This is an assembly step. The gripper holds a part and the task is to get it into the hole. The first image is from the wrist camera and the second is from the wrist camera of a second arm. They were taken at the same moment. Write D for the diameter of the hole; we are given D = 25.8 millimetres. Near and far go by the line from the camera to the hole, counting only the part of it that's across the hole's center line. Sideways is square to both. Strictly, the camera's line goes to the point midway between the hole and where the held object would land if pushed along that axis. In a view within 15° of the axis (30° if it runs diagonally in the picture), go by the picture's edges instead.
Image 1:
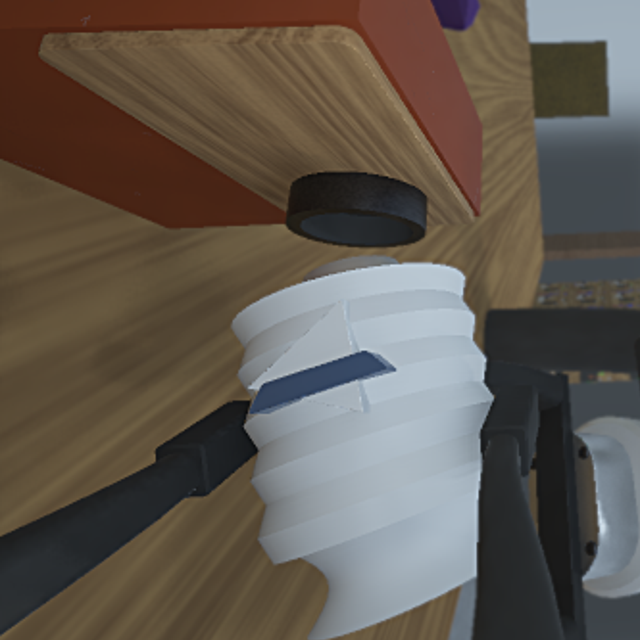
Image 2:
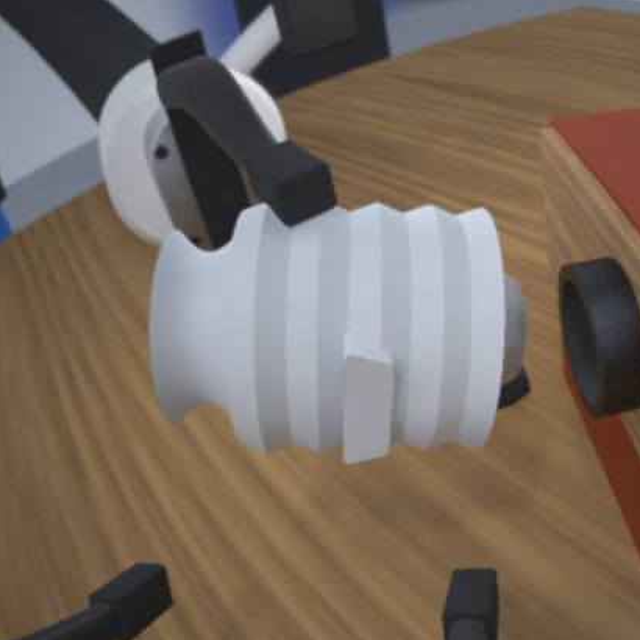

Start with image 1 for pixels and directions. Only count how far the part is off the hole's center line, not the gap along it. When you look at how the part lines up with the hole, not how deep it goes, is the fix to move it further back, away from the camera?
Yes
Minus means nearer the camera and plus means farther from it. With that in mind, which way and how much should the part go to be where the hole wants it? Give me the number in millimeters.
+6 mm
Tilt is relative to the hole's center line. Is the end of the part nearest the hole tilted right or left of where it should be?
left
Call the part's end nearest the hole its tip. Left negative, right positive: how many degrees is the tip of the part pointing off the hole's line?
-14°
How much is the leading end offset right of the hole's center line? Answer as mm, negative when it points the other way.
0
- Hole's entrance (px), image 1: (358, 230)
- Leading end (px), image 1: (352, 273)
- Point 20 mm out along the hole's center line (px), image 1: (351, 308)
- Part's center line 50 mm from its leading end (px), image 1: (396, 493)
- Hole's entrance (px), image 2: (579, 342)
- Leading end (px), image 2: (511, 329)
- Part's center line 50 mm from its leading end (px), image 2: (264, 327)
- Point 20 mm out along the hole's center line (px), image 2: (483, 362)
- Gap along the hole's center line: 13 mm
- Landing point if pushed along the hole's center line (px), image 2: (570, 317)
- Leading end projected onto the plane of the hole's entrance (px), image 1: (357, 222)
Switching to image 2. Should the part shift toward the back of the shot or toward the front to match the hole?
Toward the front
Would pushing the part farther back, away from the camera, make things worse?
Yes
